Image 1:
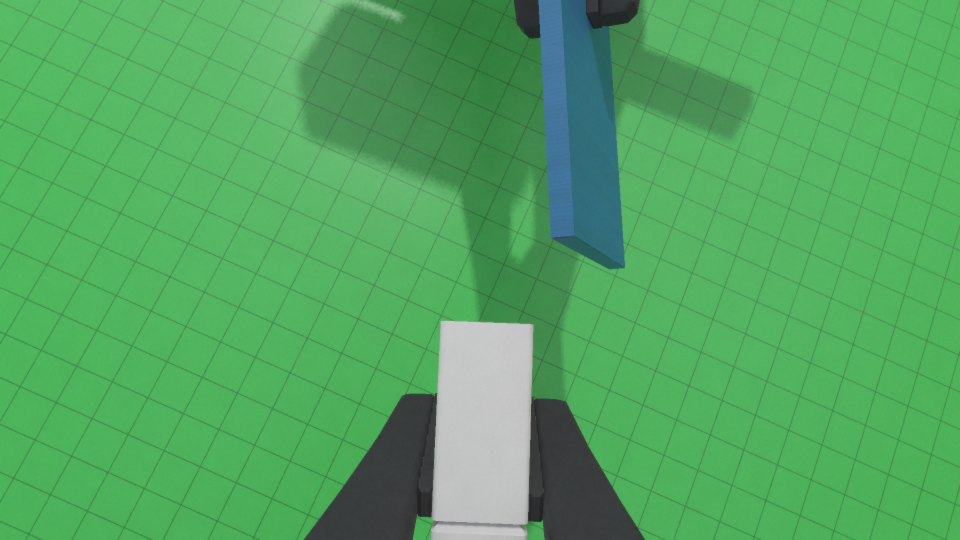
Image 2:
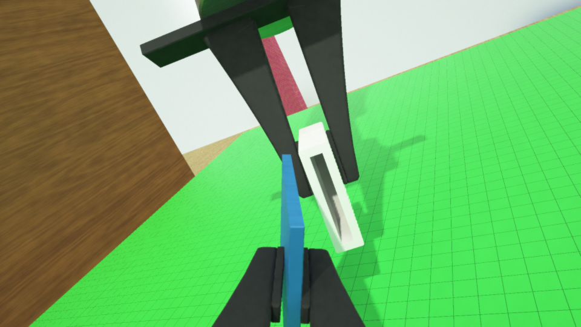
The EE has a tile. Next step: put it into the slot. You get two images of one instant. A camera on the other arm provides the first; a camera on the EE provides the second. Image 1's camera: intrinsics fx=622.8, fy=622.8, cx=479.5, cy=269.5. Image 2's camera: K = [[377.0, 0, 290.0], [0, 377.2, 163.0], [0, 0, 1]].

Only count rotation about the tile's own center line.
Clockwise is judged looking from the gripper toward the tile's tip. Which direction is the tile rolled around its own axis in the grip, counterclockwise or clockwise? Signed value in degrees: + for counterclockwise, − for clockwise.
0
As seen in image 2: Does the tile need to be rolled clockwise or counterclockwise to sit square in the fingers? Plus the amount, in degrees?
0 degrees
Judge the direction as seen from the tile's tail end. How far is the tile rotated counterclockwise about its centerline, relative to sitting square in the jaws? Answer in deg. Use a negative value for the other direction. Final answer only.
0
